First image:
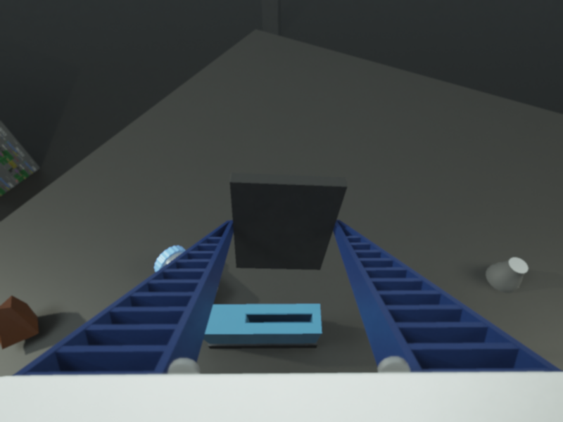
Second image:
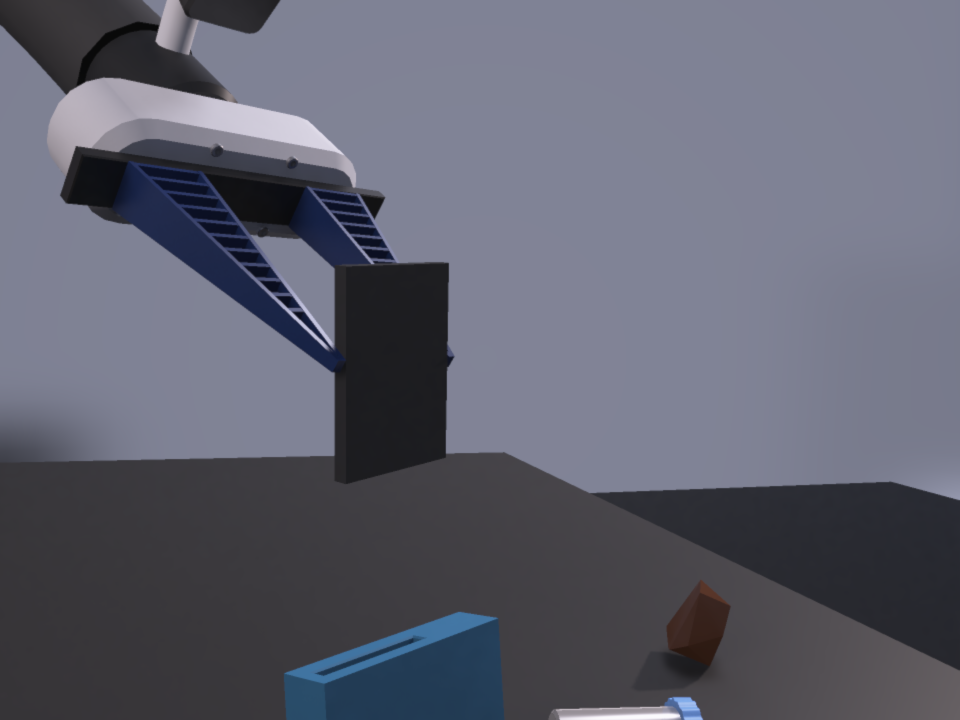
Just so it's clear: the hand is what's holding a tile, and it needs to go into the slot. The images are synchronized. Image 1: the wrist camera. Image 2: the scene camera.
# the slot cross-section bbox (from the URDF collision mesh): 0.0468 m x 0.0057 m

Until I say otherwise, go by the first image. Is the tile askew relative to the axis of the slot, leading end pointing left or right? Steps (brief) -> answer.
Leading end at (278, 264)
50 mm back along its center line: (285, 208)
If it were straight, that would be at (277, 224)
The difference has a component of 8.1 px right
At about 2.31 px/mm, that's 8.1 / 2.31 = 3.5 mm
Its back end leans asin(3.5 / 50) = 4° that way, so its leading end points left
So: Left

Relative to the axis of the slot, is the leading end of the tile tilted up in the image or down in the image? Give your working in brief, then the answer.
Leading end at (278, 264)
50 mm back along its center line: (285, 208)
If it were straight, that would be at (277, 224)
The difference has a component of 16.8 px up in the image
At about 2.03 px/mm, that's 16.8 / 2.03 = 8.3 mm
Its back end leans asin(8.3 / 50) = 10° that way, so its leading end points down in the image
So: Down

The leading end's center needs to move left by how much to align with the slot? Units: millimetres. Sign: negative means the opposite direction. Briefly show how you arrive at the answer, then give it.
Leading end at (278, 264), slot at (279, 318)
Gap along the axis ≈ 63.8 mm
Pushed straight in, it lands at (279, 295)
Its miss has a component of 0.1 px left
Scale that way ≈ 1.4 px/mm
Offset = 0.1 / 1.4 = 0.1 mm
So: -0.1

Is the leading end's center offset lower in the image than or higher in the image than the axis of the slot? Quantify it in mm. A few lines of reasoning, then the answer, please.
Leading end at (278, 264), slot at (279, 318)
Gap along the axis ≈ 63.8 mm
Pushed straight in, it lands at (279, 295)
Its miss has a component of 22.6 px up in the image
Scale that way ≈ 1.42 px/mm
Offset = 22.6 / 1.42 = 15.9 mm
So: 15.9 mm higher
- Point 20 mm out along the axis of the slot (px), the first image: (279, 311)
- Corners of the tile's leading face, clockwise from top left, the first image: (237, 259), (319, 261), (320, 270), (236, 268)
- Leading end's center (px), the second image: (393, 469)
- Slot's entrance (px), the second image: (371, 654)
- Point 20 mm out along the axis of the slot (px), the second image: (367, 595)
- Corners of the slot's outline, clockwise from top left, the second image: (312, 672), (413, 635), (424, 638), (323, 674)
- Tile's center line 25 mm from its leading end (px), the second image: (393, 395)
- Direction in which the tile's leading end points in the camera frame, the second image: [-0.02, 0.99, 0.15]
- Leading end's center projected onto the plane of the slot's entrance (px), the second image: (404, 661)

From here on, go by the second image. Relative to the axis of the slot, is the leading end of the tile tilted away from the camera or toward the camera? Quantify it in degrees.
10° away

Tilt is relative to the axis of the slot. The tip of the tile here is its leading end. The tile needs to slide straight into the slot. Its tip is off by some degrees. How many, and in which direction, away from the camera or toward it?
10 degrees, away from the camera.
